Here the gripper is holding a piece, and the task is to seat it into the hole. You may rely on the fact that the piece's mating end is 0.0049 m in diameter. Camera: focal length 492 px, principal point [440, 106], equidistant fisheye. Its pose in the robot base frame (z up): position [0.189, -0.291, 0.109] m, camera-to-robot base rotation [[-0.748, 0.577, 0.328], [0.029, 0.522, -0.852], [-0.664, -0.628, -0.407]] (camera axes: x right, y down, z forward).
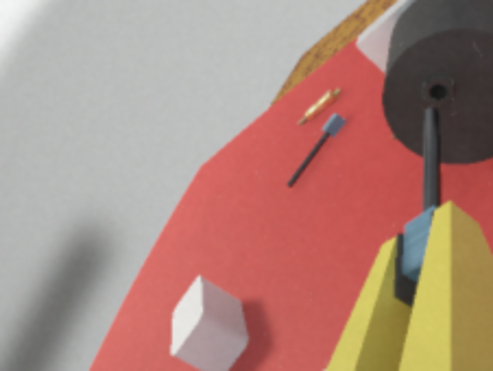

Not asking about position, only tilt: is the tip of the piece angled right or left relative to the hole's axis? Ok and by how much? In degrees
right, 1°
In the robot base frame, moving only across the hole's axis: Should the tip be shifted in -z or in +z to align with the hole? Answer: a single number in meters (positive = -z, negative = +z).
0.0040
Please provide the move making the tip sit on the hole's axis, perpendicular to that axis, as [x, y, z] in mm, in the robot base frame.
[0.0, 0.0, -4.0]
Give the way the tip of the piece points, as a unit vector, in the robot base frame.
[0.00, -1.00, -0.01]
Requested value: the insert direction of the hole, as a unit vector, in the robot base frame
[0.00, -1.00, 0.00]
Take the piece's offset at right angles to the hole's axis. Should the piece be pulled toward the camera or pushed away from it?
pushed
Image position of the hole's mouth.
[438, 92]
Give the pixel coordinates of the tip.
[431, 113]
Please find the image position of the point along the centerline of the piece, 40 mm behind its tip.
[432, 197]
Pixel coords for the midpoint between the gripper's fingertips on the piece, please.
[429, 232]
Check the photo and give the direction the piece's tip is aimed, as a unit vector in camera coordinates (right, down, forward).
[-0.02, -0.51, 0.86]
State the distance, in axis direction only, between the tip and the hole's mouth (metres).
0.0183 m
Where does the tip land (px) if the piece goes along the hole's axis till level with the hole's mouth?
[430, 85]
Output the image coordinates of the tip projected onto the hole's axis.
[440, 121]
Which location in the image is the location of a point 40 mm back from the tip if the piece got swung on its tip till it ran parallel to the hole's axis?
[433, 198]
